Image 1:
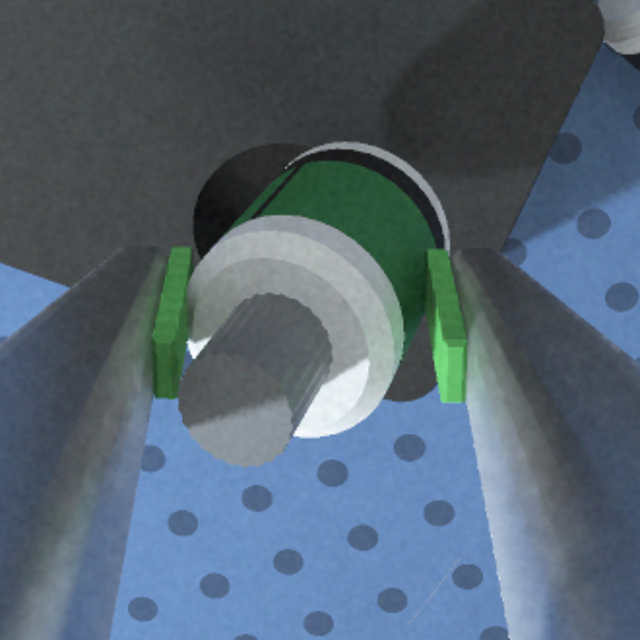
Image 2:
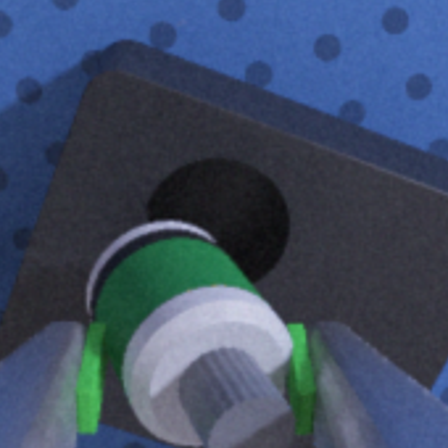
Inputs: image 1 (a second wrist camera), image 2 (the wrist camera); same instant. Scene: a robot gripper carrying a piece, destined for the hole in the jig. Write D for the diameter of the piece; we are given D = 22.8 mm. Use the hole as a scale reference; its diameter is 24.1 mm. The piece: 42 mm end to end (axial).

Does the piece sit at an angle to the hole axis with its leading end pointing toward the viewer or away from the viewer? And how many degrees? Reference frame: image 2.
2° toward

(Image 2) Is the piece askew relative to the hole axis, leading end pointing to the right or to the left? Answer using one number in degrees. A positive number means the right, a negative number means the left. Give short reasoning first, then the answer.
Leading end at [155, 283]
30 mm back along its center line: [220, 385]
If it were straight, that would be at [145, 385]
The difference has a component of 74.5 px to the right
At about 7.79 px/mm, that's 74.5 / 7.79 = 9.6 mm
Its tail end leans asin(9.6 / 30) = 19° that way, so its leading end points to the left
Answer: -19

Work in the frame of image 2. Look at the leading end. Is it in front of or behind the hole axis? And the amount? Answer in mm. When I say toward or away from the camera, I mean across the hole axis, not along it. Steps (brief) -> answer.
Image 2: leading end at [155, 283], hole at [216, 228]
Image 1: leading end at [361, 224], hole at [283, 227]
Let g be the gap along the axis, d the offset away from image 2's camera, and s the offset to the right in image 2
s ≈ -9.5 mm
In image 2 it looks 8.3 mm out along the axis: 0.38 g + 0.92 d + 0.07 s = 8.3
In image 1 it looks -0.8 mm out along the axis: 0.46 g - 0.89 d + 0.02 s = -0.8
Solving: g = 9.7 mm, d = 5.7 mm
Answer: 5.7 mm behind

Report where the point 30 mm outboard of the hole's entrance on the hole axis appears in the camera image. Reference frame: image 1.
[278, 358]

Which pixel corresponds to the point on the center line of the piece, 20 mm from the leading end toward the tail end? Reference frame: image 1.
[309, 300]

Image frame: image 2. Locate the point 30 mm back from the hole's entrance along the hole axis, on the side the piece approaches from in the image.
[220, 313]

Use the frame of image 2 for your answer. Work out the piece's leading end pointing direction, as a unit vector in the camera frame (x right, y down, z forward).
[-0.28, -0.28, 0.92]

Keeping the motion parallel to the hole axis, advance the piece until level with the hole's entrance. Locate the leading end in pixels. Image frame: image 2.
[157, 258]

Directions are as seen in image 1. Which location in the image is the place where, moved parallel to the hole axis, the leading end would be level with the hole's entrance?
[357, 190]

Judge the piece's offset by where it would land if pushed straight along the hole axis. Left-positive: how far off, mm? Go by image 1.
-9.8 mm
